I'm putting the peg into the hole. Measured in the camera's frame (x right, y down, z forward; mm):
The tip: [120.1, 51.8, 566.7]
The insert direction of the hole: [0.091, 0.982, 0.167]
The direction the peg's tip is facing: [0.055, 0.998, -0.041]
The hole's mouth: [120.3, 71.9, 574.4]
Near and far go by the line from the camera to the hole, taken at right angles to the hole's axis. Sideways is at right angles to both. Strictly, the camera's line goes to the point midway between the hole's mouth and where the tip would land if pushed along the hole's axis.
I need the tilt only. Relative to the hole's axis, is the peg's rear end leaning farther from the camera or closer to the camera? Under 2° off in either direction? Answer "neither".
Farther
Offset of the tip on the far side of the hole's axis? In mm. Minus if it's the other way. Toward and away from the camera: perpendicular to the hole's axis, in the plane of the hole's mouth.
-4
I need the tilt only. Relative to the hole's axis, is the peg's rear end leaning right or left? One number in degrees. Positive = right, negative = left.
0
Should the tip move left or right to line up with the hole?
Left
